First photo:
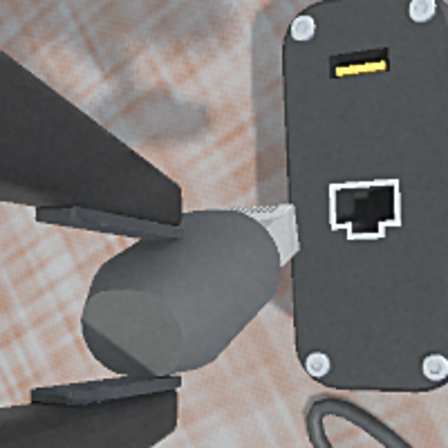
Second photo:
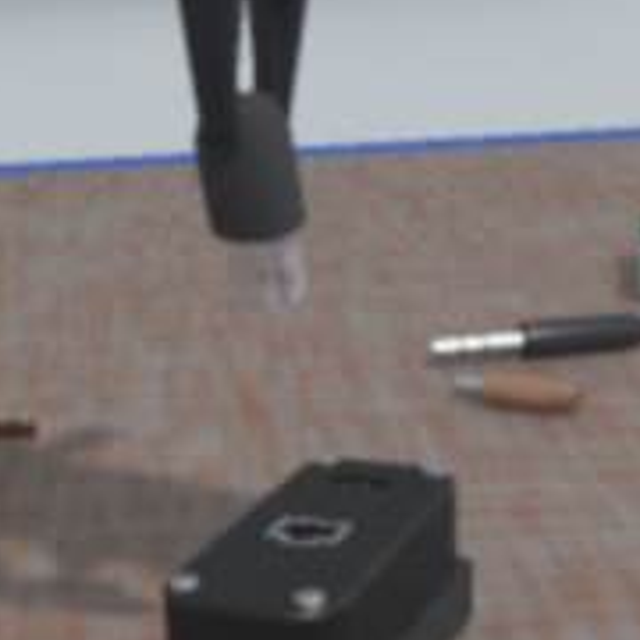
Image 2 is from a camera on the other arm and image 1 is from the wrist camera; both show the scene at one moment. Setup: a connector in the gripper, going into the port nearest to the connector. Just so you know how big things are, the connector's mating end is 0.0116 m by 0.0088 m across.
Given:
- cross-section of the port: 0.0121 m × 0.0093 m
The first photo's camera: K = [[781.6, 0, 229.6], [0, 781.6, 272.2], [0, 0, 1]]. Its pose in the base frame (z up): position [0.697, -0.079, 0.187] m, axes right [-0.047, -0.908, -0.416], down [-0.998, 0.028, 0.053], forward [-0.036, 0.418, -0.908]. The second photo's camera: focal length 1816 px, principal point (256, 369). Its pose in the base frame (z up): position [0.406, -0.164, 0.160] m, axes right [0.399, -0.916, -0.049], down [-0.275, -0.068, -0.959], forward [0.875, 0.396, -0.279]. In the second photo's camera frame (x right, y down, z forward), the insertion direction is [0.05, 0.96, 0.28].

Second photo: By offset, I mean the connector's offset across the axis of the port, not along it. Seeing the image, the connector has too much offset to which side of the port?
The left

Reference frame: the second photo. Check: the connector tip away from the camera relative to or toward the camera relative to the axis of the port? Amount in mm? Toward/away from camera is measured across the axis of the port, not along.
toward, 2.6 mm

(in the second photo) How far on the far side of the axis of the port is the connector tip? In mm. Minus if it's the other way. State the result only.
-2.6

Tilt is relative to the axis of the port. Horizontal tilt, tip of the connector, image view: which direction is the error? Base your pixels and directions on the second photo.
Right

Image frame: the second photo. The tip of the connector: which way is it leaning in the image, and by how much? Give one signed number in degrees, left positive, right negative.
-6.6°

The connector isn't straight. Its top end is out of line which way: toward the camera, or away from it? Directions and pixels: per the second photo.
toward

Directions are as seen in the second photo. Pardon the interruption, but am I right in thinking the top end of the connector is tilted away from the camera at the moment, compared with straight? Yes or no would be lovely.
No

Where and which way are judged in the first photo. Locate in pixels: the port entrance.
(364, 204)

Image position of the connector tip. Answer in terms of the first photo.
(259, 227)

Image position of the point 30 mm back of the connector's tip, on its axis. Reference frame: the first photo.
(167, 303)

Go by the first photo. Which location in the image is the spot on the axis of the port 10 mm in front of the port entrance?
(350, 203)

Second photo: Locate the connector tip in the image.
(272, 297)

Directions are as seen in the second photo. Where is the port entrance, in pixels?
(309, 529)

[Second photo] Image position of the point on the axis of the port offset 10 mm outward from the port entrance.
(307, 480)

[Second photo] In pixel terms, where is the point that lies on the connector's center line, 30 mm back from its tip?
(244, 148)

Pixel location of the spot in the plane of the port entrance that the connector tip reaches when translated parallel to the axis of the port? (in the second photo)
(283, 536)

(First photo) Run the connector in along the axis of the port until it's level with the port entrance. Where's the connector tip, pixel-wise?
(347, 227)

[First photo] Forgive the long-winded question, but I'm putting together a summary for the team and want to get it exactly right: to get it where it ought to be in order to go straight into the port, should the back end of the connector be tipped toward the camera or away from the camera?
Away

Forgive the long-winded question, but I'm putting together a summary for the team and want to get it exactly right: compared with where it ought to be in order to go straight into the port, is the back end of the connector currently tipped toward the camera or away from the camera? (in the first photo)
Toward
